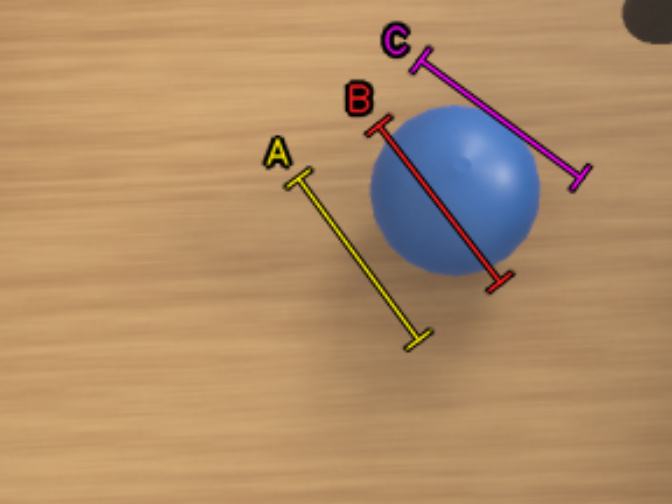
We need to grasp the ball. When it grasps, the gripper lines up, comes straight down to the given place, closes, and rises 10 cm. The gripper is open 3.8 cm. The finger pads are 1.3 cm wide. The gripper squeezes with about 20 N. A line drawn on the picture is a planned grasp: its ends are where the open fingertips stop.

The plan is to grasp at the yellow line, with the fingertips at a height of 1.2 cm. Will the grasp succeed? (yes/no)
no
